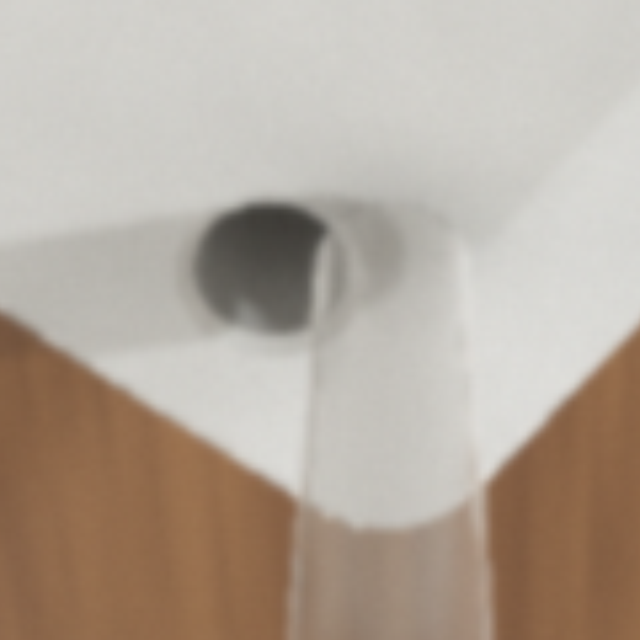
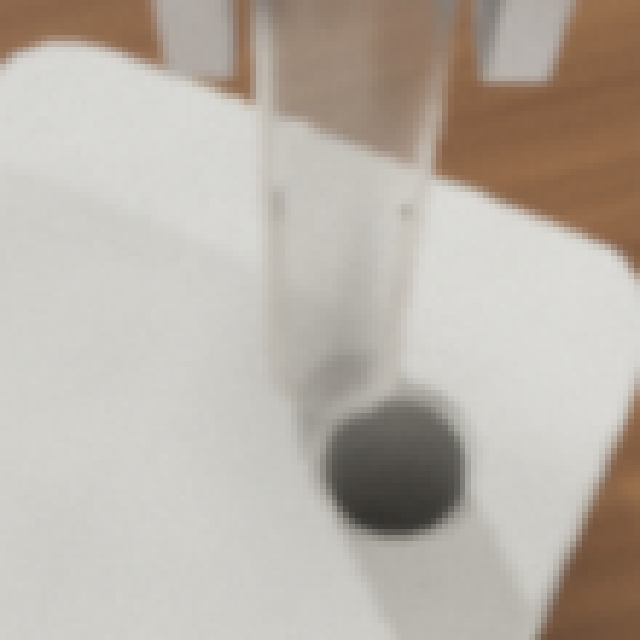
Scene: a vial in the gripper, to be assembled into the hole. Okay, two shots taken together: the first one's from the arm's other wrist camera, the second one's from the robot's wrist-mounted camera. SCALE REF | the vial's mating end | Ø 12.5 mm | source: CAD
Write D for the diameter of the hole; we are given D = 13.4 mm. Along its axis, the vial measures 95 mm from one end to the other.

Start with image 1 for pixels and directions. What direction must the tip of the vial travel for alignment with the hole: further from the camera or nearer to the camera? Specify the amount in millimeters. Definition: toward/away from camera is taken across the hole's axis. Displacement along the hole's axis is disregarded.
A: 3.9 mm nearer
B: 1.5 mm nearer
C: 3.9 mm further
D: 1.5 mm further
C
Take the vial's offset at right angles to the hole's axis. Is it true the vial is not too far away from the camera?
Yes
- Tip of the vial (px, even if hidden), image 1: [393, 263]
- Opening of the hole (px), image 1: [269, 278]
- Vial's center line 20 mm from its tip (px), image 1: [391, 400]
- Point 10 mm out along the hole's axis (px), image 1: [262, 342]
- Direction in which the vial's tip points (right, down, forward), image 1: [-0.01, -0.38, 0.92]
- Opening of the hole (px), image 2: [396, 463]
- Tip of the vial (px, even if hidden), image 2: [333, 356]
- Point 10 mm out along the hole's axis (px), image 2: [402, 431]
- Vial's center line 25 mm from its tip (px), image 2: [340, 255]
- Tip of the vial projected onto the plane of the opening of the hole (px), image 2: [333, 366]
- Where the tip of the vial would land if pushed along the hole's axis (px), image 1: [393, 245]
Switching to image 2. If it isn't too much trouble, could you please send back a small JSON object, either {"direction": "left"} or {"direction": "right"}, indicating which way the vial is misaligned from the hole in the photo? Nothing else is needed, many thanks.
{"direction": "left"}
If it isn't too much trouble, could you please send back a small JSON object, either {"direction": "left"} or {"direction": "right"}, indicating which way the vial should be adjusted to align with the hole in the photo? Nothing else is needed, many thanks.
{"direction": "right"}
